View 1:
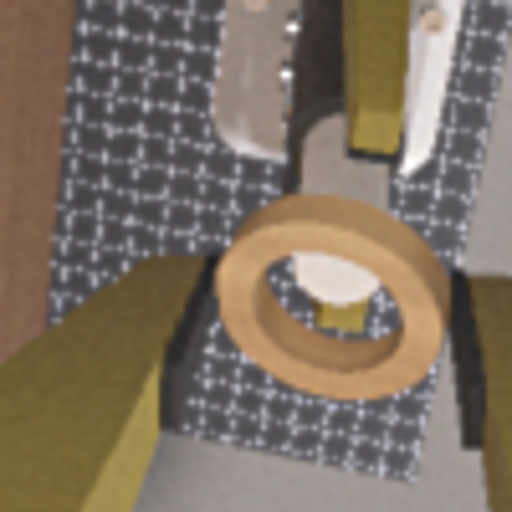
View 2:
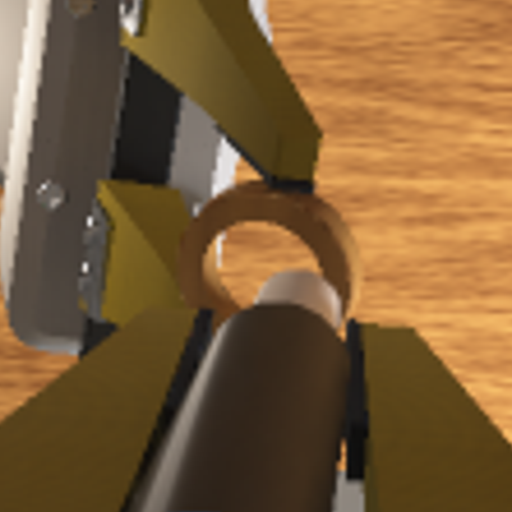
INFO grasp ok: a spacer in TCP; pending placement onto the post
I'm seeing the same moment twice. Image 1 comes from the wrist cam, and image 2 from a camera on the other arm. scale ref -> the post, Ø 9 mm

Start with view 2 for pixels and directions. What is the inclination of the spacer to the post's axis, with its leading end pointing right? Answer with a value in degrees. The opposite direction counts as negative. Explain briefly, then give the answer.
Leading end at [262, 279]
10 mm back along its center line: [287, 245]
If it were straight, that would be at [270, 261]
The difference has a component of 17.4 px right
At about 8.49 px/mm, that's 17.4 / 8.49 = 2.0 mm
Its tail end leans asin(2.0 / 10) = 12° that way, so its leading end points left
Final answer: -12

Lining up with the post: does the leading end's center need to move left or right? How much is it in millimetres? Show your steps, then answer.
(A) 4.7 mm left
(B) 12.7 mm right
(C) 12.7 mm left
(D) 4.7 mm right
Leading end at [262, 279], post at [297, 310]
Gap along the axis ≈ 10.5 mm
Pushed straight on, it lands at [252, 301]
Its miss has a component of 44.3 px left
Scale that way ≈ 9.51 px/mm
Offset = 44.3 / 9.51 = 4.7 mm
Final answer: D

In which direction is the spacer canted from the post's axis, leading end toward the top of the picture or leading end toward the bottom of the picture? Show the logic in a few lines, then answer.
Leading end at [262, 279]
10 mm back along its center line: [287, 245]
If it were straight, that would be at [270, 261]
The difference has a component of 16.9 px toward the top of the picture
At about 8.34 px/mm, that's 16.9 / 8.34 = 2.0 mm
Its tail end leans asin(2.0 / 10) = 12° that way, so its leading end points toward the bottom of the picture
Final answer: down
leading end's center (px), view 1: [339, 282]
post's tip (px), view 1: [340, 265]
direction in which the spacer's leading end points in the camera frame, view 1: [0.30, -0.64, 0.71]
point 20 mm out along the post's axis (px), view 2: [309, 270]
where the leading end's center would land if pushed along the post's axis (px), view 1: [342, 223]

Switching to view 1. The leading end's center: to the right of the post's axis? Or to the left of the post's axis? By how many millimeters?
0.0 mm
